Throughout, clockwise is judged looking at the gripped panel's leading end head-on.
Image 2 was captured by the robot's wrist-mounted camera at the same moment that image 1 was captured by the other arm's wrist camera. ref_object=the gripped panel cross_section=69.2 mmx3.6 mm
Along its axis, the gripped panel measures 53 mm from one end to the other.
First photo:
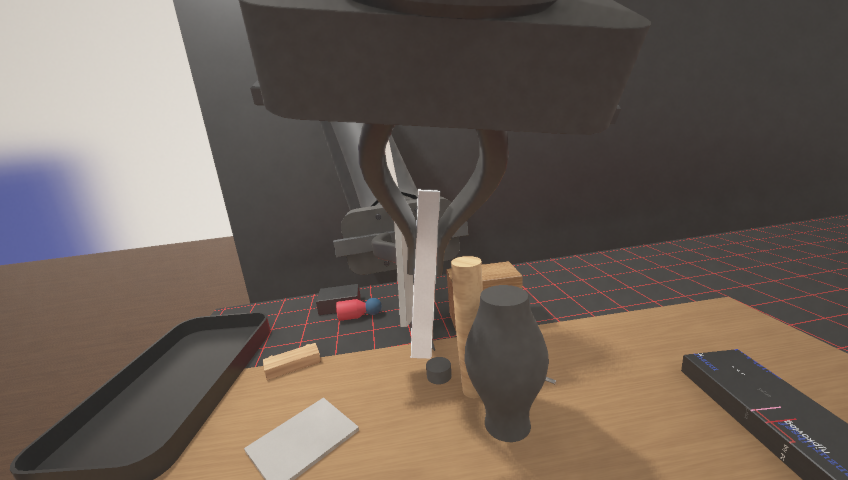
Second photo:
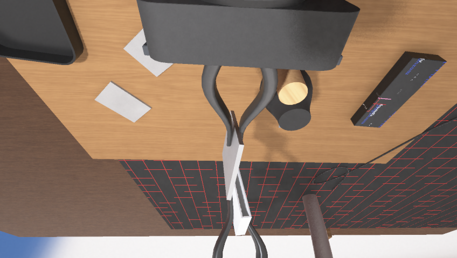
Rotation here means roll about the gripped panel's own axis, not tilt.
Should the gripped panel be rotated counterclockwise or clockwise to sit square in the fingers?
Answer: Counterclockwise
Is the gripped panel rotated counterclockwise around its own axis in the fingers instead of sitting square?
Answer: No
